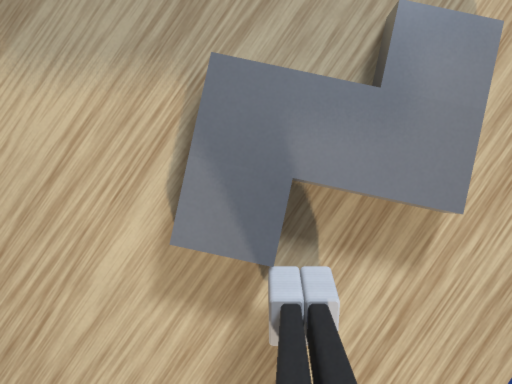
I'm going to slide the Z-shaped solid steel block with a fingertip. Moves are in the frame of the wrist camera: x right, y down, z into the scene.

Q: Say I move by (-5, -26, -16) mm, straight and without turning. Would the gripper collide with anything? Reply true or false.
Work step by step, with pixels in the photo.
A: Path of the gripper's tip: (298, 287) to (285, 187)
Height above the table: 8 mm to 24 mm
After 1 mm, a finger hits the Z-shaped solid steel block at (273, 264).
Answer: true
